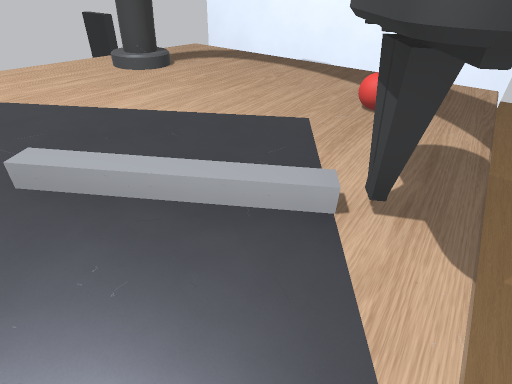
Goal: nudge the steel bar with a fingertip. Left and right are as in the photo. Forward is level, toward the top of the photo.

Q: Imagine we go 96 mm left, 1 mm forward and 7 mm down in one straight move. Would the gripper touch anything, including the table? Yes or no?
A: Yes
